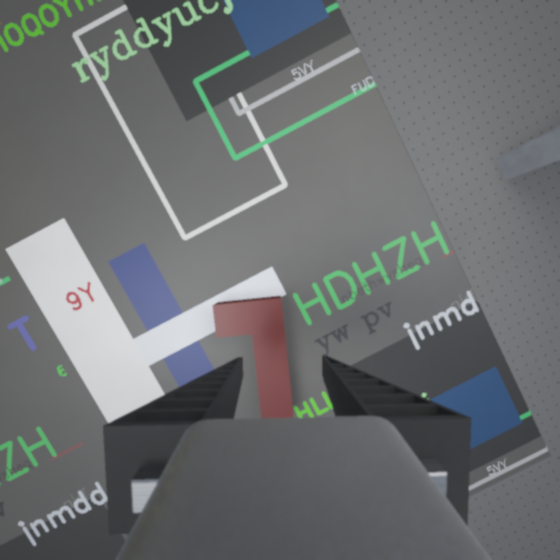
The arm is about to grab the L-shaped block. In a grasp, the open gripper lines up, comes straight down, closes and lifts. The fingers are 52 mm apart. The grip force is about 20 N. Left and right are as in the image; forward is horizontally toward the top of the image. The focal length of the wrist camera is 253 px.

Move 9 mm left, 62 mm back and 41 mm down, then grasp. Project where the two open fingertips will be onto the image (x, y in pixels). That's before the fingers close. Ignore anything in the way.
(239, 418) and (301, 417)

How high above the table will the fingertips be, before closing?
11 mm

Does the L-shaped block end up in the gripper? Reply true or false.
true

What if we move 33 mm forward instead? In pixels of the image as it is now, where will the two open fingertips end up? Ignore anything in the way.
(242, 316) and (322, 315)

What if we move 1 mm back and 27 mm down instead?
(247, 353) and (315, 352)
